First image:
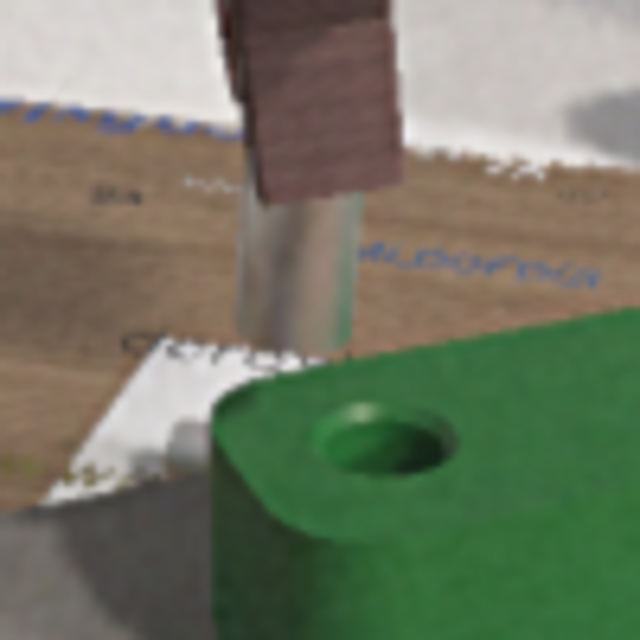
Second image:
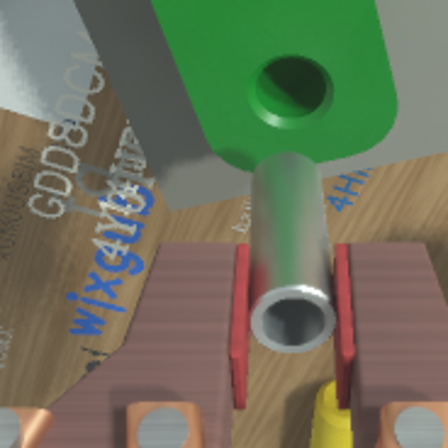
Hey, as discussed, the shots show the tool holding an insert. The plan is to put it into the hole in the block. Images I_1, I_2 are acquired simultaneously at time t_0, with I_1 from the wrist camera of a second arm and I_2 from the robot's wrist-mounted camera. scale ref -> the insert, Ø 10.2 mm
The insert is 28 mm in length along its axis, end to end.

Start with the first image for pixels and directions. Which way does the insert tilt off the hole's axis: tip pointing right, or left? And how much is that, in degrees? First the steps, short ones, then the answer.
Tip at [293, 327]
10 mm back along its center line: [300, 222]
If it were straight, that would be at [293, 220]
The difference has a component of 7.4 px right
At about 11.97 px/mm, that's 7.4 / 11.97 = 0.6 mm
Its rear end leans asin(0.6 / 10) = 3° that way, so its tip points left
So: Left, 3 degrees
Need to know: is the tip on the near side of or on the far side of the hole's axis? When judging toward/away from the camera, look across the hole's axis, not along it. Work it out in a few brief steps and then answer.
The first image: tip at [293, 327], hole at [385, 438]
The second image: tip at [286, 181], hole at [290, 92]
Let g be the gap along the axis, d the offset away from the first image's camera, and s the offset to the right in the first image
s ≈ -8.3 mm
In the first image it looks 9.3 mm out along the axis: 0.86 g + 0.5 d + 0.01 s = 9.3
In the second image it looks -0.6 mm across the axis (right is positive): -0.99 d + 0.14 s = -0.6
Solving: g = 11.2 mm, d = -0.6 mm
So: Near side
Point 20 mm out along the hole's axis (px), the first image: [392, 234]
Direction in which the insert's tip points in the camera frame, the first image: [-0.10, 0.83, 0.55]
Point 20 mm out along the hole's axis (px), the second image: [290, 172]
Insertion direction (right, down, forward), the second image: [-0.01, -0.50, 0.87]
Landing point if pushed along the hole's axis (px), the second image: [286, 137]
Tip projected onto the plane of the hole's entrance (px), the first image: [292, 440]
